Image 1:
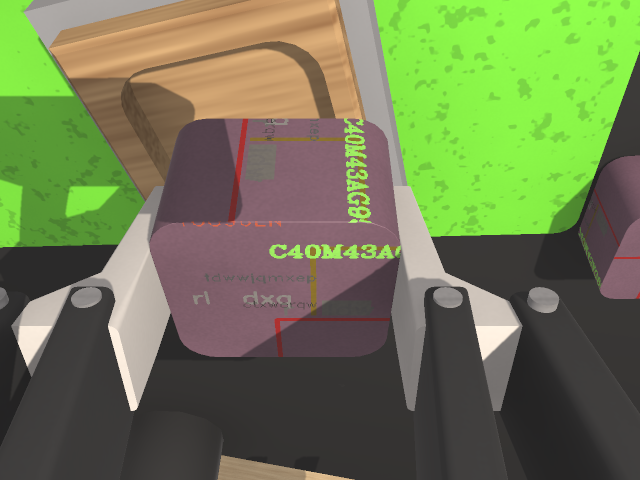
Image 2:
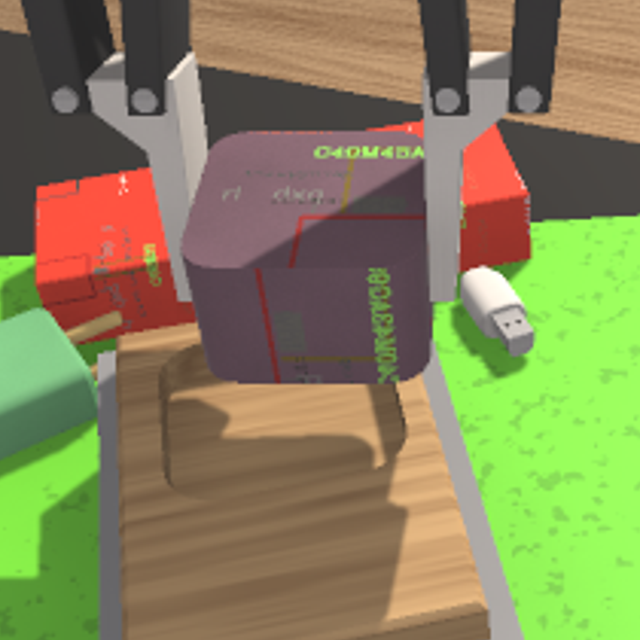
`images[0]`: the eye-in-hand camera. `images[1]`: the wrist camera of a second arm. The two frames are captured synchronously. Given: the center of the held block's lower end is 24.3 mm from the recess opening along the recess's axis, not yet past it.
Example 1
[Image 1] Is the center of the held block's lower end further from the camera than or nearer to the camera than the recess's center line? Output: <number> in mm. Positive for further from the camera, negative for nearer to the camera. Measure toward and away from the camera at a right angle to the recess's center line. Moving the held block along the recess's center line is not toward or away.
-5.4
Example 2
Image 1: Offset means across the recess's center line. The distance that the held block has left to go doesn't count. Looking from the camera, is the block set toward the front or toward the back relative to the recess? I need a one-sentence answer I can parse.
It is set toward the front.
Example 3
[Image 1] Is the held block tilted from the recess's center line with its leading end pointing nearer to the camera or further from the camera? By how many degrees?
Nearer, 1.3°
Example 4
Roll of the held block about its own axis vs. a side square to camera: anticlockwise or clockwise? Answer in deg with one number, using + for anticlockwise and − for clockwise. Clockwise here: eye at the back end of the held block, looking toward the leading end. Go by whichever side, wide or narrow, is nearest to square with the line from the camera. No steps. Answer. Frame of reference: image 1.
+4.9
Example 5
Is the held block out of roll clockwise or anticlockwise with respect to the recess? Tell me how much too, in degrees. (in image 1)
Clockwise, 14.1°
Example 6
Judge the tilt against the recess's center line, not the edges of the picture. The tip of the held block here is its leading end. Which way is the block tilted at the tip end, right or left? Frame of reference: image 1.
Left
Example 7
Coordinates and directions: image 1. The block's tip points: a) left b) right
a
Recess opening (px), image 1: (241, 143)
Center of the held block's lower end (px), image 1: (285, 197)
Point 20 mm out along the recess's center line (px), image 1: (231, 193)
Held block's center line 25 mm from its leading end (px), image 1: (280, 281)
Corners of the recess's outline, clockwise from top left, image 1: (103, 78), (312, 31), (357, 198), (190, 225)
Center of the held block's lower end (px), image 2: (326, 309)
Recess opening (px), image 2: (279, 402)
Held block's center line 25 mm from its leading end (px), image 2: (313, 214)
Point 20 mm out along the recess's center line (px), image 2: (264, 335)
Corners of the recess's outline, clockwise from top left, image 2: (156, 350), (377, 311), (416, 461), (165, 509)
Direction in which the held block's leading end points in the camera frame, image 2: [0.02, 0.70, 0.71]
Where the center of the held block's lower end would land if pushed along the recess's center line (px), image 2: (340, 393)
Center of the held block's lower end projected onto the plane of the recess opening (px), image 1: (292, 136)
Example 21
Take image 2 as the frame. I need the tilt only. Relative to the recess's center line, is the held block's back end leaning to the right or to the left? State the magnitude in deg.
Right, 1.3°
